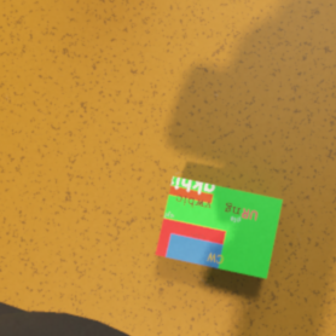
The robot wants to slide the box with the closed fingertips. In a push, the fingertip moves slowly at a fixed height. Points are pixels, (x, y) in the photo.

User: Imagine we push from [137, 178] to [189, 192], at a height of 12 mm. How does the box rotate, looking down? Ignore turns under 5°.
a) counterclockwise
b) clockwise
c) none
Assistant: b
